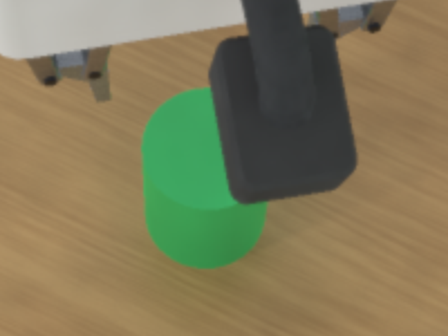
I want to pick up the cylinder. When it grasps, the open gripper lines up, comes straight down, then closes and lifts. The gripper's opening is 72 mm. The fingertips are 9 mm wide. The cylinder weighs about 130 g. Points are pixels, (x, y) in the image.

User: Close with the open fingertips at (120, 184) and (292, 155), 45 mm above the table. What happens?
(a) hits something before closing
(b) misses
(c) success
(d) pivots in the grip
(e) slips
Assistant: c
